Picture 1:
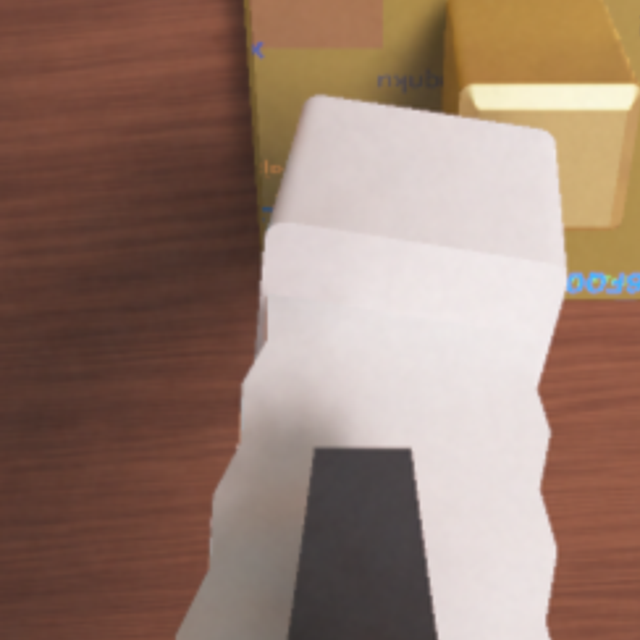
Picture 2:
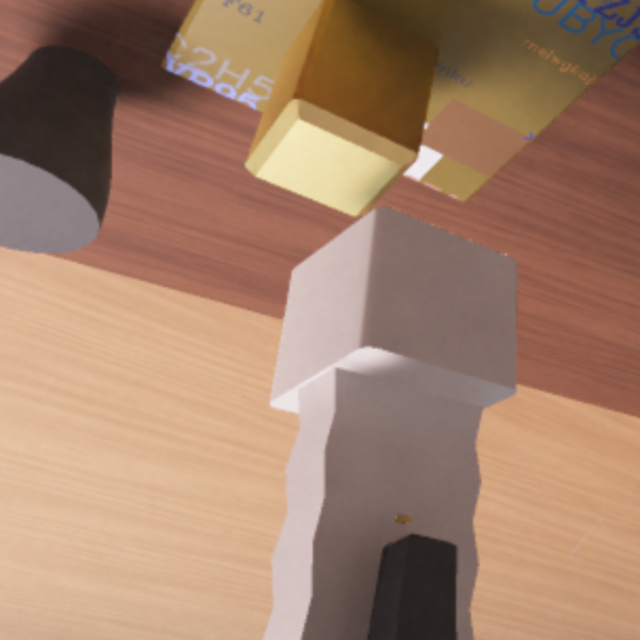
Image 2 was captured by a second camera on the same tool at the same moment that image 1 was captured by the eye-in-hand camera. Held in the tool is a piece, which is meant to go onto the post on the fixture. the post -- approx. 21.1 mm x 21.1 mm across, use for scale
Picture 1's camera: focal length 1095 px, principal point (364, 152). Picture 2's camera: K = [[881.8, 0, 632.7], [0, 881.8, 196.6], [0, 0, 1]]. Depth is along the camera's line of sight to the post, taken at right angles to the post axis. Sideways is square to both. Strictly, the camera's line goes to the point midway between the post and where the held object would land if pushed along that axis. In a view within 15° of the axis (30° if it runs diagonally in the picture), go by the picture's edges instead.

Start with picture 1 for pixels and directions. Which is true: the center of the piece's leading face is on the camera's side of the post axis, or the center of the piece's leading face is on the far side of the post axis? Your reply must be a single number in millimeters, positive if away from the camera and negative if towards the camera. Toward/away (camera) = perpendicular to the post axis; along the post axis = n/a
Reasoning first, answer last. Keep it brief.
Picture 1: leading end at (412, 213), post at (546, 170)
Picture 2: leading end at (406, 266), post at (328, 171)
Let g be the gap along the axis, d the offset away from picture 1's camera, and s the offset to the right in picture 1
s ≈ -15.7 mm
In picture 1 it looks 1.3 mm out along the axis: 0.58 g + 0.81 d + 0.08 s = 1.3
In picture 2 it looks 11.8 mm out along the axis: 0.8 g - 0.6 d - 0.05 s = 11.8
Solving: g = 10.5 mm, d = -4.4 mm
Answer: -4.4

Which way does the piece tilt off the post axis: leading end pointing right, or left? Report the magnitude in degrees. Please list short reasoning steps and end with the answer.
Leading end at (412, 213)
30 mm back along its center line: (391, 415)
If it were straight, that would be at (425, 420)
The difference has a component of 32.3 px left
At about 11.44 px/mm, that's 32.3 / 11.44 = 2.8 mm
Its back end leans asin(2.8 / 30) = 5° that way, so its leading end points right
Answer: 5° right

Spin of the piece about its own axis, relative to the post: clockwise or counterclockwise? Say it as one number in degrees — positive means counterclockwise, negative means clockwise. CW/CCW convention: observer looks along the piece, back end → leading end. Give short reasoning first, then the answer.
Across its leading end, its midline runs from (293, 194) to (532, 232)
Matched to the post, that would run from (293, 206) to (534, 220)
So it's rolled about 7° clockwise
Answer: -7

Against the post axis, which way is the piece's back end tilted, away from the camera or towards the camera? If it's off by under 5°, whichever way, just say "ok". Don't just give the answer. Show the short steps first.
Leading end at (412, 213)
30 mm back along its center line: (391, 415)
If it were straight, that would be at (425, 420)
The difference has a component of 7.9 px towards the camera
At about 8.1 px/mm, that's 7.9 / 8.1 = 1.0 mm
Its back end leans asin(1.0 / 30) = 2° that way, so its leading end points away from the camera
Answer: ok

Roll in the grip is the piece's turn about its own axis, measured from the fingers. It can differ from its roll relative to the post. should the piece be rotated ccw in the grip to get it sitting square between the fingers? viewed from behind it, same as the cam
yes

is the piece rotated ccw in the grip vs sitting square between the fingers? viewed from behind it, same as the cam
no
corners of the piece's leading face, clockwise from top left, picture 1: (304, 91), (558, 130), (509, 322), (284, 286)
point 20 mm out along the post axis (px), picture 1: (573, 280)
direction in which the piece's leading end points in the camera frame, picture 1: [0.10, -0.54, 0.84]
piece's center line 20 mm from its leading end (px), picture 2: (395, 383)
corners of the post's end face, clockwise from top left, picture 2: (297, 117), (405, 166), (355, 218), (252, 176)
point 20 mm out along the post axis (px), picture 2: (299, 277)
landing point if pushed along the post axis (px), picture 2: (415, 214)
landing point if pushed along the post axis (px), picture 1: (409, 160)
